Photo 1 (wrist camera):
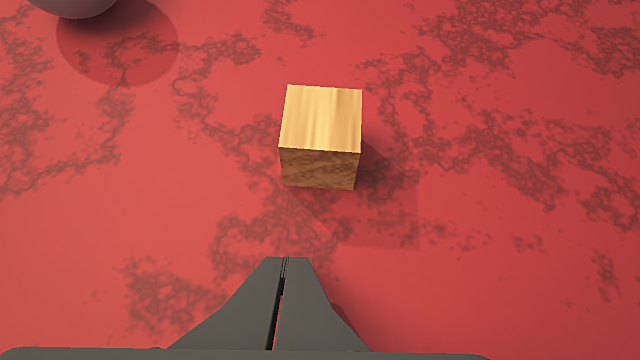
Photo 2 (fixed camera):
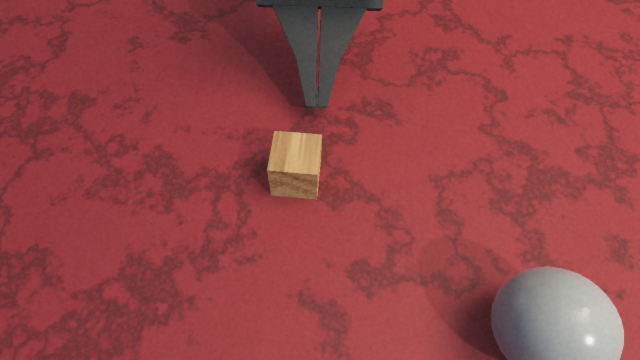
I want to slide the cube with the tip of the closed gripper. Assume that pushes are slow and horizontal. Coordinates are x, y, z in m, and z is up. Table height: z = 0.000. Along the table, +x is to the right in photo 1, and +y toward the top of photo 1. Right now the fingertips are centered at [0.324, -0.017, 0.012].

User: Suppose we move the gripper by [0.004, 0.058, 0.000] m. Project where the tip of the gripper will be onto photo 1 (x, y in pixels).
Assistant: [300, 134]

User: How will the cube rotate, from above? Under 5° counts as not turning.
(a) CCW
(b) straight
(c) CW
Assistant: c
